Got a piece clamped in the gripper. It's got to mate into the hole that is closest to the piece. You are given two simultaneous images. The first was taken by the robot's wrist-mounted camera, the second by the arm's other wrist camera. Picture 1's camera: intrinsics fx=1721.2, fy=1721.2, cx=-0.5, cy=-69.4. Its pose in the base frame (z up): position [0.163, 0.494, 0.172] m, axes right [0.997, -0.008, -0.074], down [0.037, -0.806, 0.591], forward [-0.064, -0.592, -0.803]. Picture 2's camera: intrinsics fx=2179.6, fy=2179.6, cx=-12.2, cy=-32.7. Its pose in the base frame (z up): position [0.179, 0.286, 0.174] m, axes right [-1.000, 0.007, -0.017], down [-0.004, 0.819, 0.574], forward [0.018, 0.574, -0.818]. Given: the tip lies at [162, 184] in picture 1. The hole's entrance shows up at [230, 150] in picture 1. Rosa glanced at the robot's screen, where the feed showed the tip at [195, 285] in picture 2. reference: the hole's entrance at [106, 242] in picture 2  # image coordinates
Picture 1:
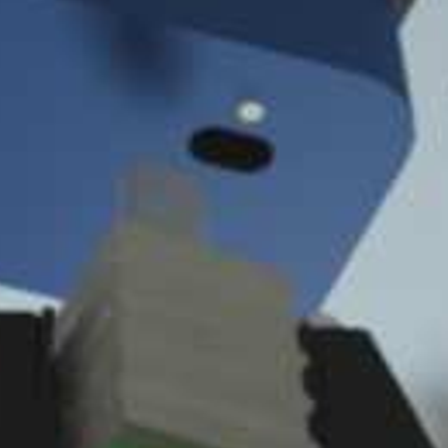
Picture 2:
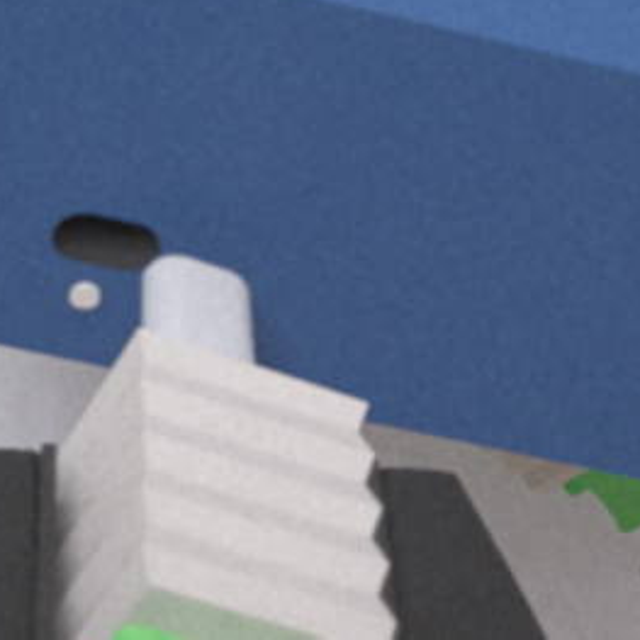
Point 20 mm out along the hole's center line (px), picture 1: [239, 327]
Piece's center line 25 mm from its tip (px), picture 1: [173, 421]
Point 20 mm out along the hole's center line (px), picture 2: [114, 460]
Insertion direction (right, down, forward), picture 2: [0.02, -0.57, 0.82]
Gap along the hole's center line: 4.5 mm
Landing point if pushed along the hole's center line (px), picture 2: [191, 241]
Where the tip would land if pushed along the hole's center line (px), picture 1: [162, 148]

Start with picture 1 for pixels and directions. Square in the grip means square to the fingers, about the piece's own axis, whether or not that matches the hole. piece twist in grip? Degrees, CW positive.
+21°

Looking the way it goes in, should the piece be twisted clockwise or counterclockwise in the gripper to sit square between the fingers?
It should be twisted counterclockwise in the gripper.

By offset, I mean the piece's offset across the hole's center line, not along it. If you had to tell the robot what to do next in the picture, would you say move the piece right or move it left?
I'd say move it right.

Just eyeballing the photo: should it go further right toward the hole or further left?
It should go further right.

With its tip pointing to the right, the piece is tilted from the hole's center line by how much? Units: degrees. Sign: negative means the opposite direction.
-2

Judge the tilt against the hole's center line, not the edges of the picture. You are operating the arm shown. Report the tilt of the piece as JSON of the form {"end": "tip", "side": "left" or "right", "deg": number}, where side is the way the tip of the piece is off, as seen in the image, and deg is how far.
{"end": "tip", "side": "left", "deg": 2}

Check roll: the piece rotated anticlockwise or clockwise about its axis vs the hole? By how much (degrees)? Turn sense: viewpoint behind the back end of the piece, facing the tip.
Clockwise, 7 degrees

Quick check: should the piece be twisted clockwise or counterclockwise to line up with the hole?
counterclockwise

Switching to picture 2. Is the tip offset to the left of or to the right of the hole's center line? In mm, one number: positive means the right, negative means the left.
5.9

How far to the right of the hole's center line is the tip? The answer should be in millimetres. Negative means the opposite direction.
5.9

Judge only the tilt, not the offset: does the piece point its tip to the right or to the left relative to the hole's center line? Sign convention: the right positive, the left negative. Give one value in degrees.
2

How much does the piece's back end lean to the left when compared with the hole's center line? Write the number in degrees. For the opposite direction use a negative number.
2
